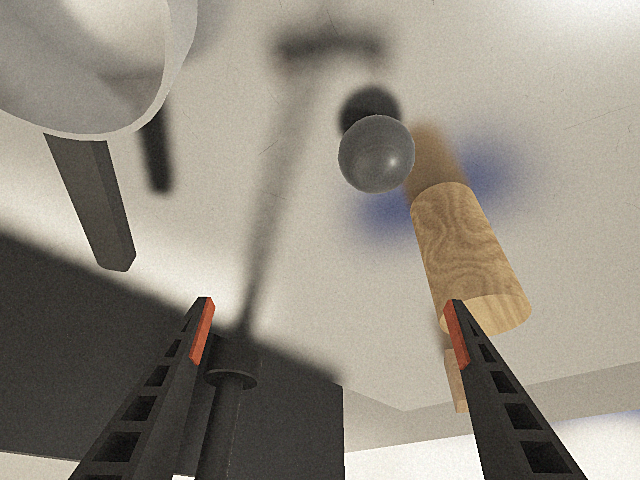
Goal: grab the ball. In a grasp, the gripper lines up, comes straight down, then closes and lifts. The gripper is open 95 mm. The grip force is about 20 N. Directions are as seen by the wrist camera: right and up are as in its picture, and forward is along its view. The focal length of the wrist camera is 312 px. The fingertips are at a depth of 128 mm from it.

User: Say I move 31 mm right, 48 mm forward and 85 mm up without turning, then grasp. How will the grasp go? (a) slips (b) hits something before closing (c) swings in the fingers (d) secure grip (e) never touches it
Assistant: a

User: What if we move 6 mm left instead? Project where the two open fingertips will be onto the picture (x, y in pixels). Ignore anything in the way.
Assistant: (199, 301) and (430, 304)

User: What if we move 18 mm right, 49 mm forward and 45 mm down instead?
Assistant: (274, 364) and (442, 366)

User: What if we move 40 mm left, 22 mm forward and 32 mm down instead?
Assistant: (147, 359) and (343, 362)

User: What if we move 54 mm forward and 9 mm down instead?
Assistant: (244, 298) and (407, 300)

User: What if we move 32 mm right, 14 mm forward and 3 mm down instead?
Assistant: (294, 302) and (504, 305)

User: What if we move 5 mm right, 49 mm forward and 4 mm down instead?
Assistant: (251, 292) and (419, 293)

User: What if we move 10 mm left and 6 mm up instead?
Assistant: (190, 287) and (420, 289)

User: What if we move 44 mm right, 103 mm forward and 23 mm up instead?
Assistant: (320, 243) and (449, 243)
